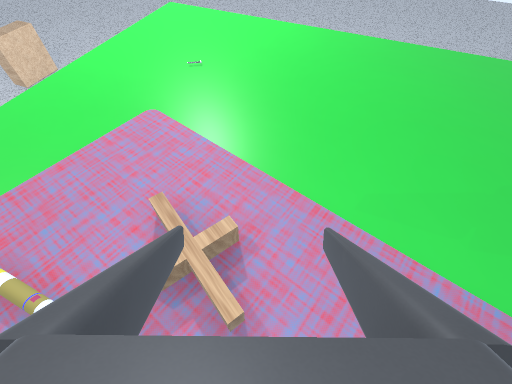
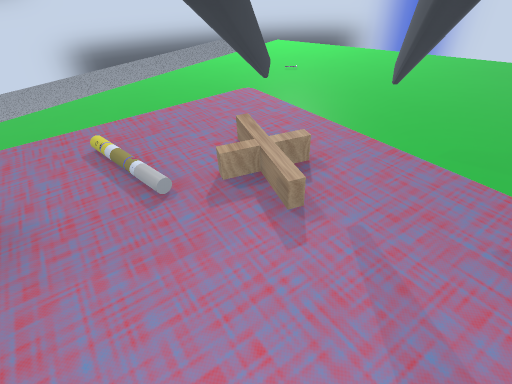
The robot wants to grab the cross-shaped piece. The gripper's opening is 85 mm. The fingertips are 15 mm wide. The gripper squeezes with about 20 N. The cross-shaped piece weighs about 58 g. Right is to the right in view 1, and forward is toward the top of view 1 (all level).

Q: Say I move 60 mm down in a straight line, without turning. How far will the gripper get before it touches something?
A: All the way
